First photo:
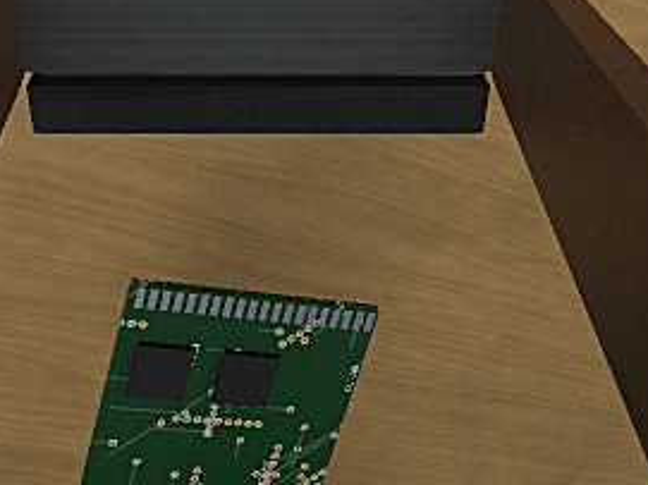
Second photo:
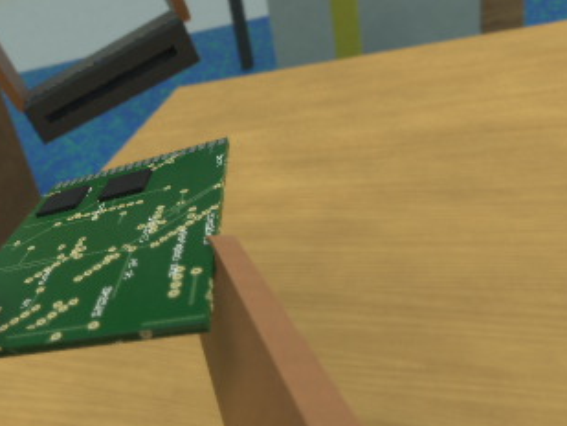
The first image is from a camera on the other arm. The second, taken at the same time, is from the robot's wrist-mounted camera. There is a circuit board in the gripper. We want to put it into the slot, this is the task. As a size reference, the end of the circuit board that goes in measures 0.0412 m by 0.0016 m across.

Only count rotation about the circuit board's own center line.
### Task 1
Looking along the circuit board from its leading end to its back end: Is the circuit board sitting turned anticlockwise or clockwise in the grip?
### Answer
Clockwise
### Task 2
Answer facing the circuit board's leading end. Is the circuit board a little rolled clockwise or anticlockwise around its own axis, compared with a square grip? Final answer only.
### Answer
Clockwise
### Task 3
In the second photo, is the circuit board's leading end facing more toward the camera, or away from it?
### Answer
Away
